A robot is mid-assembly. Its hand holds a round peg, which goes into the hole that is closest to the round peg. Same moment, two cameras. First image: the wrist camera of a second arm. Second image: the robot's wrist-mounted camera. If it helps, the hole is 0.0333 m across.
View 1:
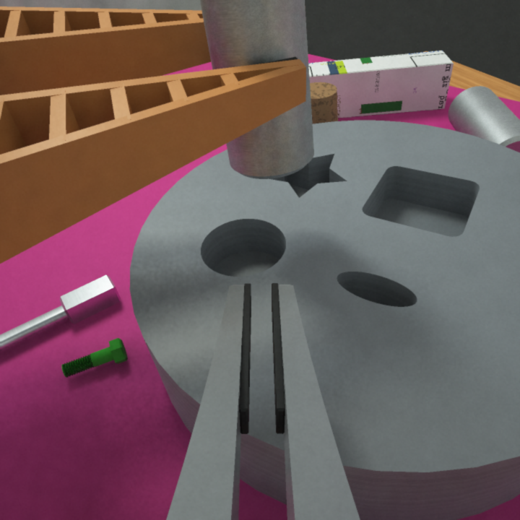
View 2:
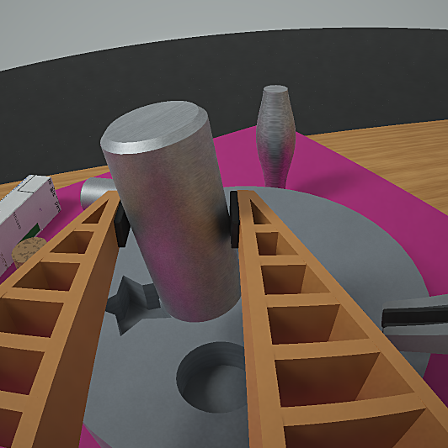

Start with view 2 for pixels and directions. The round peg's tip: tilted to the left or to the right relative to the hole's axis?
right
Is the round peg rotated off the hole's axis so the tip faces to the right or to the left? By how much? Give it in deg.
right, 7°
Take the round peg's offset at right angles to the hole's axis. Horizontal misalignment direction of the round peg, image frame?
left
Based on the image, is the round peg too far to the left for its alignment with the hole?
Yes
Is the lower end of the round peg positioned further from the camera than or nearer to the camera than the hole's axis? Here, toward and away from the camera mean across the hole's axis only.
further
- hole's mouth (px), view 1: (243, 245)
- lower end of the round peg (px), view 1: (272, 161)
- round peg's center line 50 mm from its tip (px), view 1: (252, 1)
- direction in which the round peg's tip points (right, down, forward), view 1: [0.13, 0.80, 0.59]
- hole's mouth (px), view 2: (219, 375)
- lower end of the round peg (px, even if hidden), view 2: (202, 293)
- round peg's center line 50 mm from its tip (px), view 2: (166, 173)
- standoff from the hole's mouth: 31.2 mm
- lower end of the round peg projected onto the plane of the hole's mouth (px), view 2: (209, 344)
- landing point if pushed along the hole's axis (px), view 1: (277, 229)
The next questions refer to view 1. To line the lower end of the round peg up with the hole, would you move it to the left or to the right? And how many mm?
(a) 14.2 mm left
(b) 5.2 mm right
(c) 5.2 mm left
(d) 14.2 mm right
a
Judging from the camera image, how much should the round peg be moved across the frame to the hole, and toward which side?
14.2 mm toward the left
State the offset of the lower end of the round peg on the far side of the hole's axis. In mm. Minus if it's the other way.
+7.1
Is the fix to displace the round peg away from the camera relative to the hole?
No
